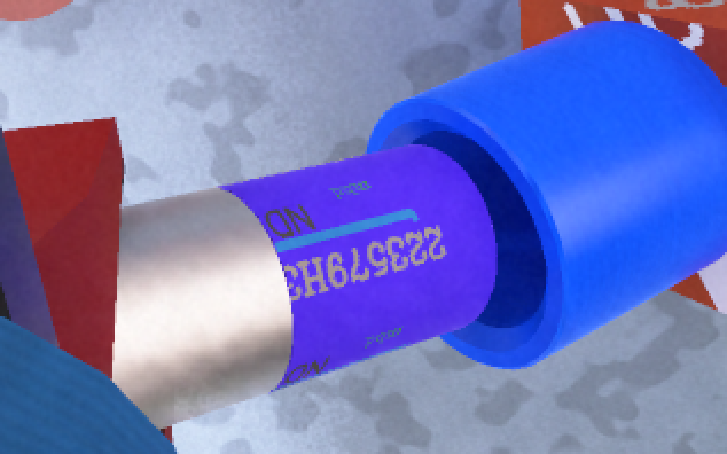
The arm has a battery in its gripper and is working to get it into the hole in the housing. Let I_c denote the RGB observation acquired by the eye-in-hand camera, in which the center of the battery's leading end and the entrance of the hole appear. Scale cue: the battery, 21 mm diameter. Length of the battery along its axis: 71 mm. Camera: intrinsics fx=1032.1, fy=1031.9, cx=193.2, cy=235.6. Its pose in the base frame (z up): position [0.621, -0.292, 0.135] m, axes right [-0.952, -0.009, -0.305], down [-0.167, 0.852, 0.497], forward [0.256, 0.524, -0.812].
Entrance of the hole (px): (452, 237)
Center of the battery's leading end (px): (428, 237)
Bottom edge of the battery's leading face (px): (462, 327)
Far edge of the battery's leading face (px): (375, 262)
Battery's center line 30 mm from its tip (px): (194, 302)
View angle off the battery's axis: 50 deg
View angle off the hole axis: 56 deg
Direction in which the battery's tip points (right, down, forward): [0.86, -0.21, 0.46]
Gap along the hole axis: 2.9 mm
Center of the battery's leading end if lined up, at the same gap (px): (432, 247)
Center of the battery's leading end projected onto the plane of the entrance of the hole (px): (448, 228)
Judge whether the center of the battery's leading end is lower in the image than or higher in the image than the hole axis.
Higher
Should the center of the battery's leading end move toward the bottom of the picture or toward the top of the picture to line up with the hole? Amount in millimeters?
Down, 1.2 mm
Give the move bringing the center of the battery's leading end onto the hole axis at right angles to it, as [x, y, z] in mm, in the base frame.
[-0.6, 1.0, 0.3]
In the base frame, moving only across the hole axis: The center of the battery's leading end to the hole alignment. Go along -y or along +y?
+y
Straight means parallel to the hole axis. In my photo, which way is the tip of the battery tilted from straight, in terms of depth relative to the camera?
Away from the camera
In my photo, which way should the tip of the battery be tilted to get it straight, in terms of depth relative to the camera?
Toward the camera
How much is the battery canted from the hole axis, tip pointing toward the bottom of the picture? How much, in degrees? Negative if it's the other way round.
8
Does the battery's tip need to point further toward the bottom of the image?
No
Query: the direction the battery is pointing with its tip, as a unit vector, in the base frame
[-0.67, 0.06, -0.74]
